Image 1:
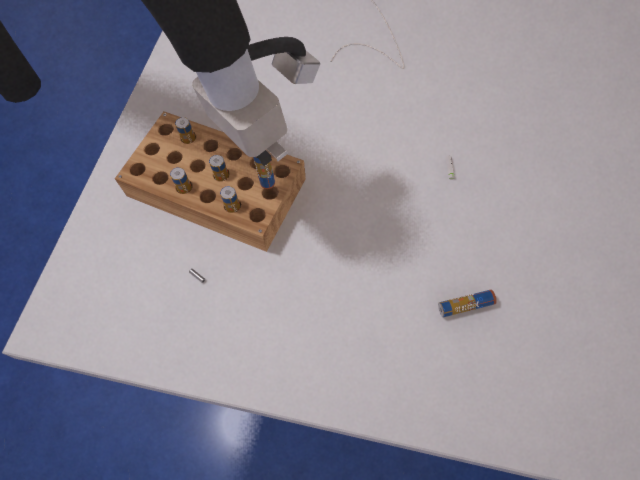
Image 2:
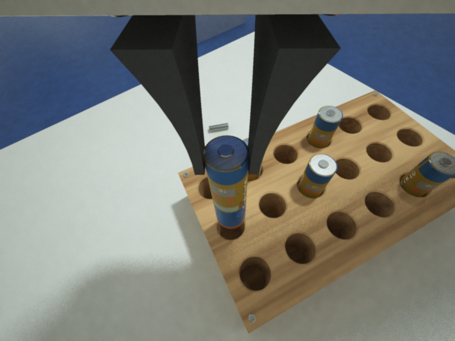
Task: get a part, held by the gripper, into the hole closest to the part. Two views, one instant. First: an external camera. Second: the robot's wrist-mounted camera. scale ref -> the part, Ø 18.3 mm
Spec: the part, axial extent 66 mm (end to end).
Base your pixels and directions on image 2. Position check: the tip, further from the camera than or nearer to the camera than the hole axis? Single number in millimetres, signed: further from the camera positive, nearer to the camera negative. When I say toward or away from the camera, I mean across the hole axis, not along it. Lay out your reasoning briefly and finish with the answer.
Image 2: tip at (230, 214), hole at (230, 225)
Image 1: tip at (267, 182), hole at (269, 192)
Let g be the gap along the axis, d the offset away from image 2's camera, and s the offset to the right in image 2
s ≈ 0.7 mm
In image 2 it looks 6.4 mm out along the axis: 0.32 g + 0.95 d - 0.01 s = 6.4
In image 1 it looks 11.6 mm out along the axis: 0.54 g - 0.44 d + 0.72 s = 11.6
Solving: g = 20.4 mm, d = -0.1 mm
Final answer: -0.1
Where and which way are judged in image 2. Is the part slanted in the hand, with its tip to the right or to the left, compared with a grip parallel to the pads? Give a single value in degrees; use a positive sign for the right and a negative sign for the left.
+2
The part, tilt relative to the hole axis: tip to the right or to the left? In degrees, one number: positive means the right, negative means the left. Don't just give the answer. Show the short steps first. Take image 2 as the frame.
Tip at (230, 214)
50 mm back along its center line: (227, 172)
If it were straight, that would be at (227, 174)
The difference has a component of 0.1 px to the left
At about 2.23 px/mm, that's 0.1 / 2.23 = 0.0 mm
Its top leans asin(0.0 / 50) = 0° that way
Final answer: 0
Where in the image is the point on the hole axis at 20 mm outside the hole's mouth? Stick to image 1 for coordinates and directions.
(268, 183)
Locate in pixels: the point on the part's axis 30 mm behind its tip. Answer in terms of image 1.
(264, 169)
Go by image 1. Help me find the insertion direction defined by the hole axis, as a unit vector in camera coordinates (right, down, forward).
[0.03, 0.45, 0.89]
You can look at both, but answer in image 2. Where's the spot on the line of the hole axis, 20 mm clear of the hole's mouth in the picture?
(229, 215)
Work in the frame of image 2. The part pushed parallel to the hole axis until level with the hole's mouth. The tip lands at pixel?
(231, 225)
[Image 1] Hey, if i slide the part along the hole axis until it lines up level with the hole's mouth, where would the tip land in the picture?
(269, 191)
